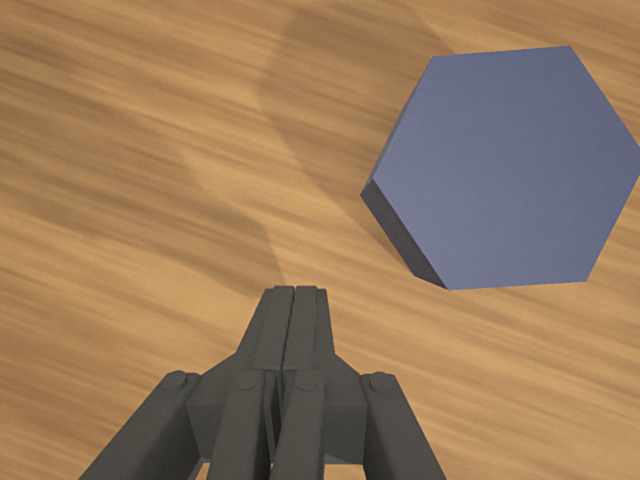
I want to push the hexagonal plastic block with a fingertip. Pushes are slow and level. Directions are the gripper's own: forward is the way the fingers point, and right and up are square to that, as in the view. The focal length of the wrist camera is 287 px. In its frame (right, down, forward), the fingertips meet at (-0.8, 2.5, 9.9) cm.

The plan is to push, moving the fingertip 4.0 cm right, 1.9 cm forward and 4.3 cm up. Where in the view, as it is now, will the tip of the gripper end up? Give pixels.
(414, 176)

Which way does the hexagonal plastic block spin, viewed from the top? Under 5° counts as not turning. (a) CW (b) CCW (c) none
a
